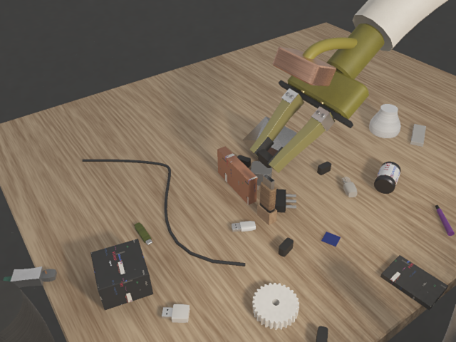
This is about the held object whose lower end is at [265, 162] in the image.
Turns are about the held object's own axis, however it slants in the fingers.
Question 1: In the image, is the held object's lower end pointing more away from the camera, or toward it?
away
